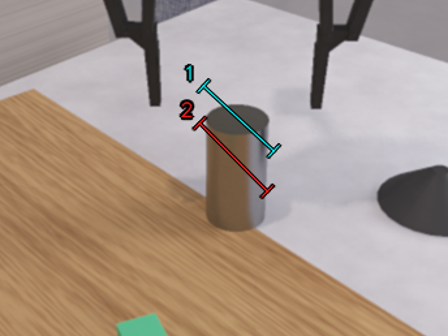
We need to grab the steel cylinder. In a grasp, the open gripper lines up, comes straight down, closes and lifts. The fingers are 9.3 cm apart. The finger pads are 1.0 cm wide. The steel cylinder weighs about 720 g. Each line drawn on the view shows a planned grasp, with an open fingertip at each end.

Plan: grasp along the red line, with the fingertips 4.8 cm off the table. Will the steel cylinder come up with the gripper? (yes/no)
yes
